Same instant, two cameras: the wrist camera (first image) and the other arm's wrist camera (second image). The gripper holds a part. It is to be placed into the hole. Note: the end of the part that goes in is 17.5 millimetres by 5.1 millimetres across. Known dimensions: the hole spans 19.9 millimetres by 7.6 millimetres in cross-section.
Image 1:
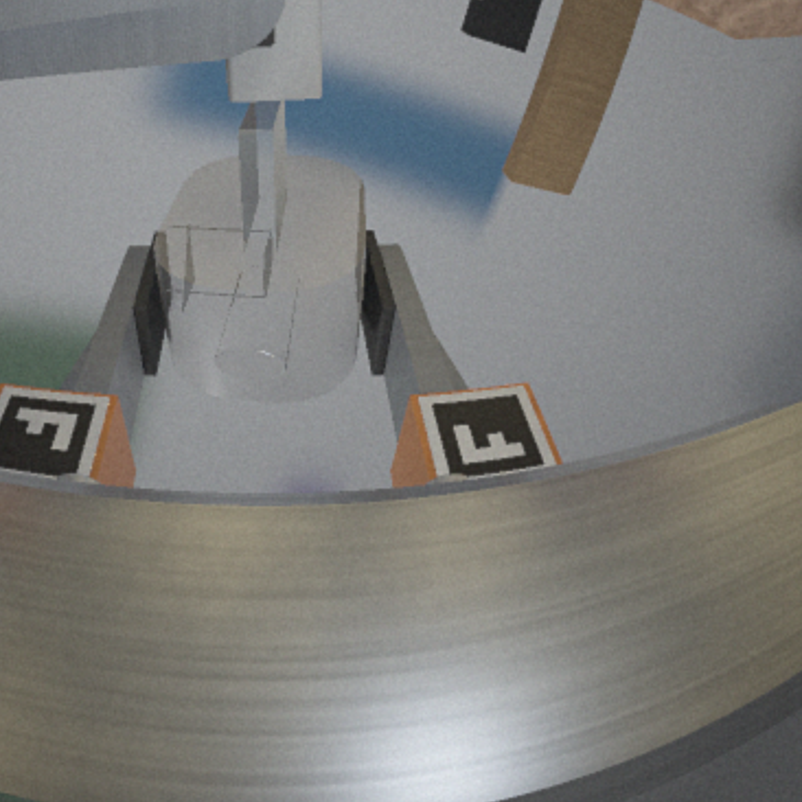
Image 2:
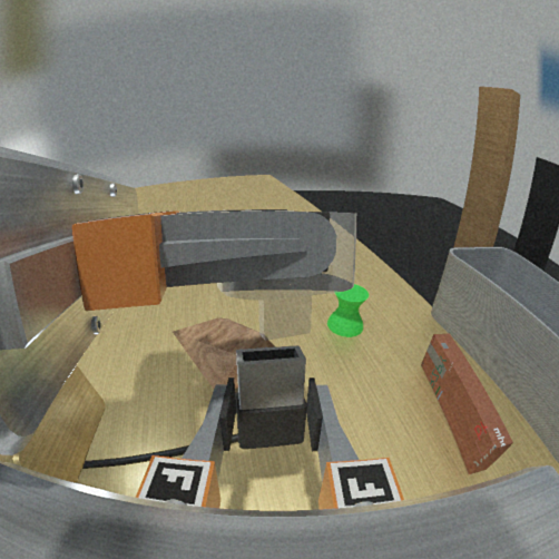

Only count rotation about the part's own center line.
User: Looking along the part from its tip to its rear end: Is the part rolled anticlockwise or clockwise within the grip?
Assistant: Clockwise
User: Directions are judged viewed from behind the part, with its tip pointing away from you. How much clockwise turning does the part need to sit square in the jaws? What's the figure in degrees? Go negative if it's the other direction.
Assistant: 8
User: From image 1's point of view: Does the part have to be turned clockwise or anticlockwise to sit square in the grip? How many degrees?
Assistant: Anticlockwise, 8 deg
